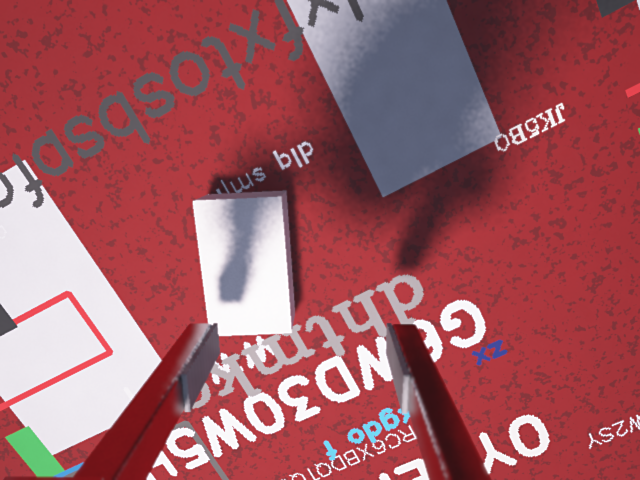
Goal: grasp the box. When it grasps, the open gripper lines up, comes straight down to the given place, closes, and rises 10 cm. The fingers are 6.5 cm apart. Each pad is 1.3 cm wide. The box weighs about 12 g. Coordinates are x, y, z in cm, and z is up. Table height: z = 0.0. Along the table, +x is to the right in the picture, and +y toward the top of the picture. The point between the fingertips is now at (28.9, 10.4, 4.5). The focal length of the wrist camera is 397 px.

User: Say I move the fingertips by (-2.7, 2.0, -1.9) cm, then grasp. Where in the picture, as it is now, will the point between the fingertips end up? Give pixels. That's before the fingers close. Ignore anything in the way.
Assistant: (241, 271)

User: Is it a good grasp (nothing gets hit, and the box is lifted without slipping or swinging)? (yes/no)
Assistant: no
